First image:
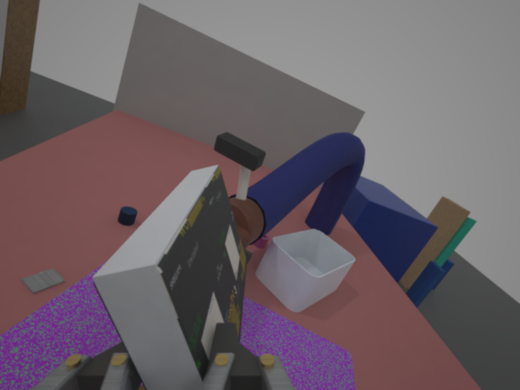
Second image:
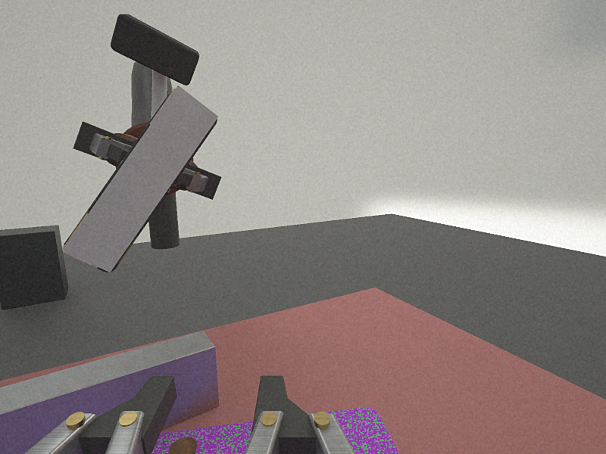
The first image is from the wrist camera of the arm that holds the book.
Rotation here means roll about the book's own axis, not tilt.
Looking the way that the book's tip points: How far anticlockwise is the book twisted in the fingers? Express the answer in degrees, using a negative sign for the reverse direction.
+13

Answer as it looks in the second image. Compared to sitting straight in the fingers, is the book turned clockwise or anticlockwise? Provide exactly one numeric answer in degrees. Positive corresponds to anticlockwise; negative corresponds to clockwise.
-13

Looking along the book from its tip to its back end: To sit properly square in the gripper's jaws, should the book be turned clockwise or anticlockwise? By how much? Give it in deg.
anticlockwise, 13°

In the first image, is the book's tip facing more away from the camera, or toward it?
away

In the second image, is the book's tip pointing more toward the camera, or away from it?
toward
